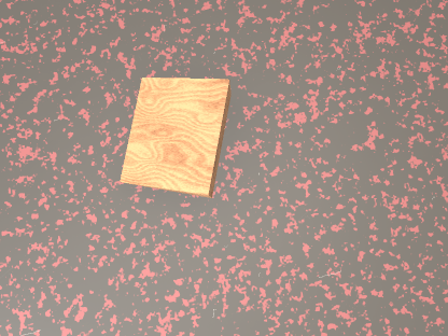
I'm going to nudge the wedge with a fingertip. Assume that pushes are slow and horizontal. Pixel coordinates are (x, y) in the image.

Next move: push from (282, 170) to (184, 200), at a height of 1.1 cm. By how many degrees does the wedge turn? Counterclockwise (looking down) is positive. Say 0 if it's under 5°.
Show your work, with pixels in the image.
In the image, it goes mostly left.
The center of mass is at (186, 136).
The push's line passes below the center of mass.
Pushing left, below the center of mass, turns it clockwise.
Answer: -28
